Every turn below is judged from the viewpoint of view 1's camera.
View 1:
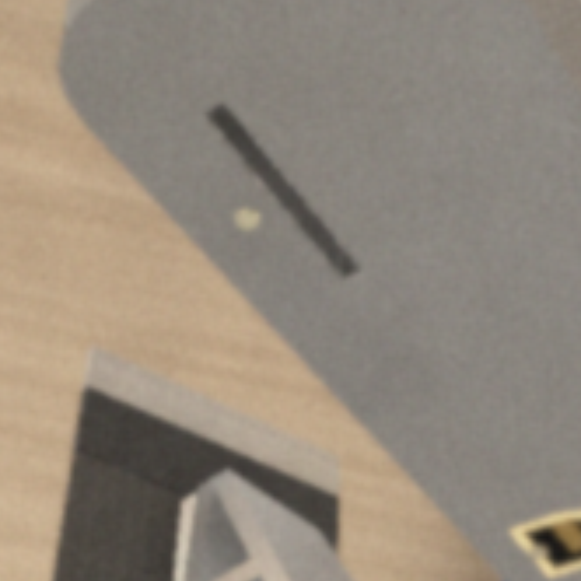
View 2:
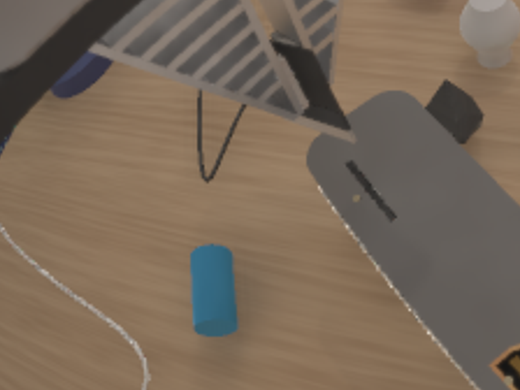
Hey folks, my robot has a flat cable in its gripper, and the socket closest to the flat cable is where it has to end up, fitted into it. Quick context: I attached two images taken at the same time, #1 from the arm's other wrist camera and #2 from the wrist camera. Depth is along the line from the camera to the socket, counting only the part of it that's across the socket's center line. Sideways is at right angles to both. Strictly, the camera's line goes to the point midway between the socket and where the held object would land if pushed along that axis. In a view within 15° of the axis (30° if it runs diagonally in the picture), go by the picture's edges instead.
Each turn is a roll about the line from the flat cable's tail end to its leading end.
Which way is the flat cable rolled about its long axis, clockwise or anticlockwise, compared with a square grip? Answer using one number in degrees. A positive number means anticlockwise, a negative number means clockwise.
13
